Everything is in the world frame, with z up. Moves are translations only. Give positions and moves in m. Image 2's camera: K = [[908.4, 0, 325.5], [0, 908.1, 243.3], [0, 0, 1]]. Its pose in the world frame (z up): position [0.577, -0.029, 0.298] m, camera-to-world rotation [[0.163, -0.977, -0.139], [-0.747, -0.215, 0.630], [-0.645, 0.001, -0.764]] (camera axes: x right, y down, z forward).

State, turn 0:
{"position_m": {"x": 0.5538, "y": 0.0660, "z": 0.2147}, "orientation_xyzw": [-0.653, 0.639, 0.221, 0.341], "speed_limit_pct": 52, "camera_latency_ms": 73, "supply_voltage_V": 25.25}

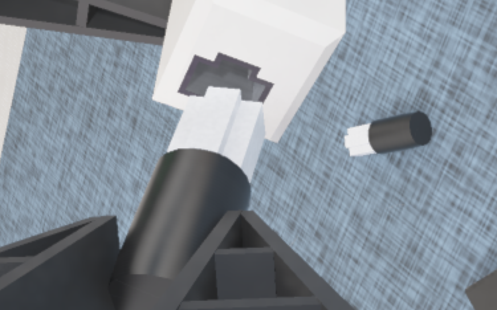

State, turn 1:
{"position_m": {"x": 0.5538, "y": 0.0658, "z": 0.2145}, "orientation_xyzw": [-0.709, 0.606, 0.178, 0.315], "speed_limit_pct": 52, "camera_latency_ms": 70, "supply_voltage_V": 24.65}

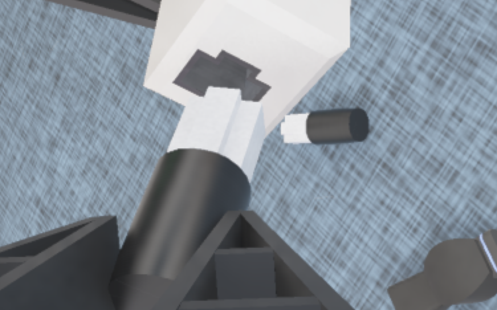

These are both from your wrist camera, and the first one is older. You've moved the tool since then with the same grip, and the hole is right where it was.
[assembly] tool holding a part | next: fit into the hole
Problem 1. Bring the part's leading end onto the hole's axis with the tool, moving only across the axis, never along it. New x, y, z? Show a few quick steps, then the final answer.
Now at {"x": 0.5538, "y": 0.0658, "z": 0.2145}
Move by {"x": -0.0029, "y": 0.0032, "z": -0.0007}
x: 0.5538 - 0.0029 = 0.5509
y: 0.0658 + 0.0032 = 0.0690
z: 0.2145 - 0.0007 = 0.2138
So: {"x": 0.5509, "y": 0.0690, "z": 0.2138}

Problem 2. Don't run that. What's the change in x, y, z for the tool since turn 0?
{"x": 0.0000, "y": -0.0002, "z": -0.0002}

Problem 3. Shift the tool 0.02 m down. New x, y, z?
{"x": 0.5538, "y": 0.0658, "z": 0.1945}
